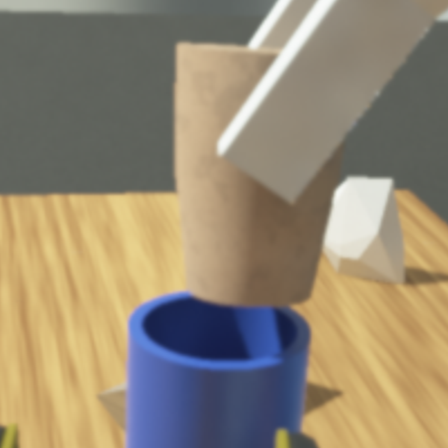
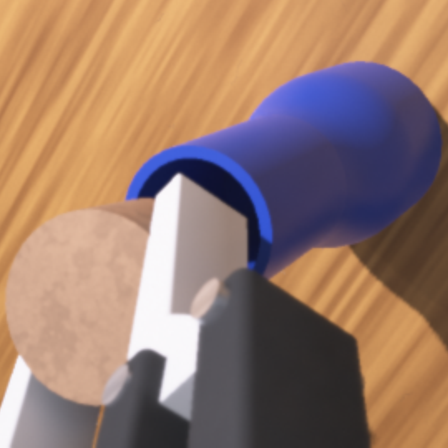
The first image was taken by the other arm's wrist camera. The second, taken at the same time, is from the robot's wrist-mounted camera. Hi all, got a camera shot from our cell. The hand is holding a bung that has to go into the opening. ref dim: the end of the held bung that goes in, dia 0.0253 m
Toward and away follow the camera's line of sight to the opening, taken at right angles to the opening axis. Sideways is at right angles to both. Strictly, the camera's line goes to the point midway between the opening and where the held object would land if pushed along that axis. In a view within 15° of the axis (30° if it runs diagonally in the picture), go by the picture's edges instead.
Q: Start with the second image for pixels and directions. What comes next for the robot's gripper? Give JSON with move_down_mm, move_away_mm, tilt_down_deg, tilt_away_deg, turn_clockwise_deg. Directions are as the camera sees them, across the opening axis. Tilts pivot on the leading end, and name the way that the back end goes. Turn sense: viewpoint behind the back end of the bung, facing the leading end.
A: {"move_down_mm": -4.3, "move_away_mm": 0.5, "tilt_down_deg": 2, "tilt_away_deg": 9, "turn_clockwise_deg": 0}

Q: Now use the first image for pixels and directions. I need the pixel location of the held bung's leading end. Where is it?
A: (248, 290)

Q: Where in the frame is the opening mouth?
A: (219, 326)

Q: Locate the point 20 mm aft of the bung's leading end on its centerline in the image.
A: (258, 164)

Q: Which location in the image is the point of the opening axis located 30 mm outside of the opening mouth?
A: (230, 145)

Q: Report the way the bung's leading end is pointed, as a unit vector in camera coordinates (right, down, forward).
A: [-0.06, 0.95, 0.30]

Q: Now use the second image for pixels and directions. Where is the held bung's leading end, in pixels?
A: (190, 258)

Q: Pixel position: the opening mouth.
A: (195, 228)

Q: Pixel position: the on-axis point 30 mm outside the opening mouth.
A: (101, 277)

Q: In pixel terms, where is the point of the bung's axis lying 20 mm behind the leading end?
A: (142, 282)

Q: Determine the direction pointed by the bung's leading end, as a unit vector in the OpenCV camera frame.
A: [0.28, 0.02, 0.96]

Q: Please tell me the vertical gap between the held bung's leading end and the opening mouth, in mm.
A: 6.7

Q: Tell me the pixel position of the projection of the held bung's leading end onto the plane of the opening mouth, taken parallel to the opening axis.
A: (208, 248)

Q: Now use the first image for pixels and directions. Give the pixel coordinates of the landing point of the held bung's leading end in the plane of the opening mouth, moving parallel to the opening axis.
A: (246, 329)

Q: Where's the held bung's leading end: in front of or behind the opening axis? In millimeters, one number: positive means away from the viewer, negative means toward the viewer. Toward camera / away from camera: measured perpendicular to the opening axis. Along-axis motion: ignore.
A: -0.4
